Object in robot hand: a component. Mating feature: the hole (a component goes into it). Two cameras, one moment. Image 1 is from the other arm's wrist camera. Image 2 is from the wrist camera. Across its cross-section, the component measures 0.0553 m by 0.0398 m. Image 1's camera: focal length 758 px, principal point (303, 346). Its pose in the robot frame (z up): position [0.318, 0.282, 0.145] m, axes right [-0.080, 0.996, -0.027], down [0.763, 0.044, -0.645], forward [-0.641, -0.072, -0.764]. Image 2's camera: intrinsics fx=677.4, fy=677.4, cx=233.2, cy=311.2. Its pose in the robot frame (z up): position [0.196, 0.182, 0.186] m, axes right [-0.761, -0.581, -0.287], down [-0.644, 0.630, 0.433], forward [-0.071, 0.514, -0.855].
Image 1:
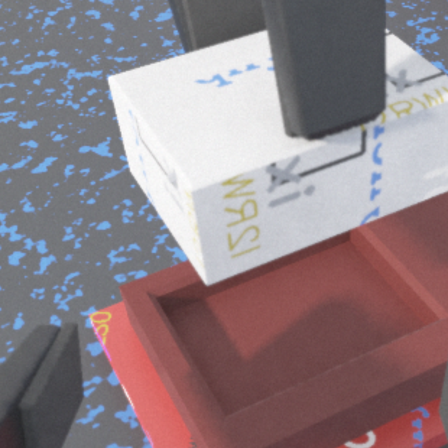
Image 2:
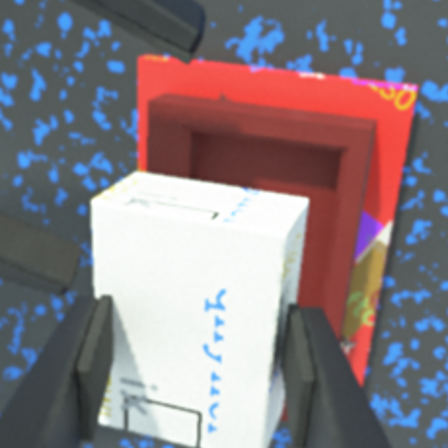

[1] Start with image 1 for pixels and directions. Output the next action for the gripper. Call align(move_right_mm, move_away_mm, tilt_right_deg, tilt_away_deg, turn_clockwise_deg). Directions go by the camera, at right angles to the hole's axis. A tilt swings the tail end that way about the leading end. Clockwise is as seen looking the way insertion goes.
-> align(-0.1, 0.0, 0, 0, 0)

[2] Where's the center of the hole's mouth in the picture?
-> (294, 303)

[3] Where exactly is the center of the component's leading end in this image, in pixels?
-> (289, 181)

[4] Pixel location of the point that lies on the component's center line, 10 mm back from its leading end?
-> (287, 140)

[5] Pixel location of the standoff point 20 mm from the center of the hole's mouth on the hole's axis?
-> (291, 242)

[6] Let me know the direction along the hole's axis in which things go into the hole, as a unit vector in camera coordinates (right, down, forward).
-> [0.03, 0.64, 0.76]

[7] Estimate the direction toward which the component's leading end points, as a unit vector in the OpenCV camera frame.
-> [0.03, 0.65, 0.76]

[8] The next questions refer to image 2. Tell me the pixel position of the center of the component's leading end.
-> (213, 296)

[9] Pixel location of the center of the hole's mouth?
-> (254, 242)

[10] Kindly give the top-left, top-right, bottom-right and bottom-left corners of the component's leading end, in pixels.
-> (139, 174), (305, 200), (280, 405), (139, 373)

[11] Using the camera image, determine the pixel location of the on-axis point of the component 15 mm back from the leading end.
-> (192, 324)

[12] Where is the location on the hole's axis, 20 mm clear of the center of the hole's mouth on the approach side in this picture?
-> (234, 269)

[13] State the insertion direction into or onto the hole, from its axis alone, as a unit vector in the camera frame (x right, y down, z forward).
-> [0.29, -0.43, 0.85]

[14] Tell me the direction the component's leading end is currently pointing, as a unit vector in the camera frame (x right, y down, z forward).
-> [0.29, -0.43, 0.85]

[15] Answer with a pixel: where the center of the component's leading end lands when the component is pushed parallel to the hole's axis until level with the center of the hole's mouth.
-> (254, 242)

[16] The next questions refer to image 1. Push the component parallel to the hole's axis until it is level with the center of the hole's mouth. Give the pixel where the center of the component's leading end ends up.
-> (295, 303)
